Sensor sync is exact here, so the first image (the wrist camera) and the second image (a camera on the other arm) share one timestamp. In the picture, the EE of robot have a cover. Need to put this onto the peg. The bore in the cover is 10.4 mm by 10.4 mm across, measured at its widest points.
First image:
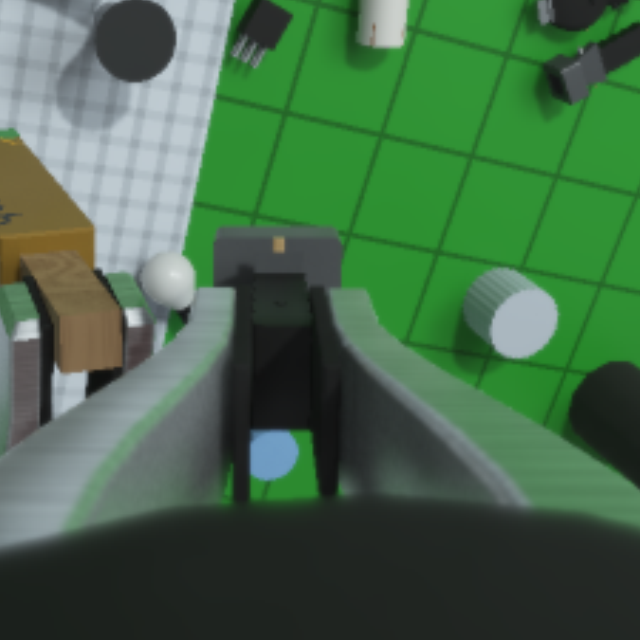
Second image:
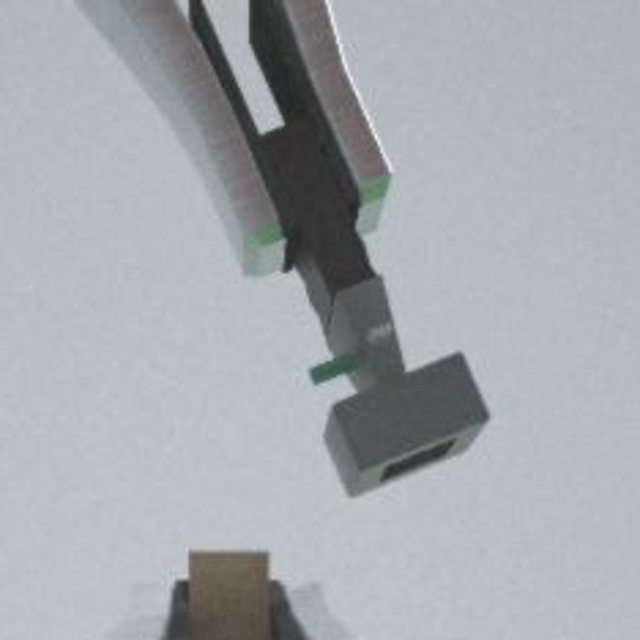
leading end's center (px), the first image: x=276, y=285
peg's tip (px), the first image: x=91, y=342
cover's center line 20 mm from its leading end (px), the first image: x=278, y=317
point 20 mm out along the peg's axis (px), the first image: x=126, y=395
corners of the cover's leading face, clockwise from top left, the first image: x=215, y=225, x=338, y=225, x=335, y=343, x=215, y=343
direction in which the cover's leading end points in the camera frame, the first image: [0.03, -0.28, 0.96]
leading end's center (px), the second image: x=416, y=460
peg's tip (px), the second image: x=227, y=552
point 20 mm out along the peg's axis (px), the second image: x=227, y=396
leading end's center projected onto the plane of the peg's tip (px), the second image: x=415, y=552
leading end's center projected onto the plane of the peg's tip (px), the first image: x=246, y=257
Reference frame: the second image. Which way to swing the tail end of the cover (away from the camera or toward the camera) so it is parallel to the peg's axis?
toward
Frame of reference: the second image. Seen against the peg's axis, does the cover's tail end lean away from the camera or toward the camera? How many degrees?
6.9° away
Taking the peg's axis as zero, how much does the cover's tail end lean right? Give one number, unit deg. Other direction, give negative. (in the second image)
-22.8
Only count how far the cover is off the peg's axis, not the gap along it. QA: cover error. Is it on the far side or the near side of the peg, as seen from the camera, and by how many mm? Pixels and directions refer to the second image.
Far side, 14 mm
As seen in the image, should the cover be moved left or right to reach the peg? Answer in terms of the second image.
Left
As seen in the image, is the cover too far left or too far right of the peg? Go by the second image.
Too far right
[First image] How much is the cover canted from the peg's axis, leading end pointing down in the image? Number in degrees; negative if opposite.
9.1
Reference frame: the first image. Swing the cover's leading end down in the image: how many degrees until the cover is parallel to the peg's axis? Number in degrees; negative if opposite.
-9.1
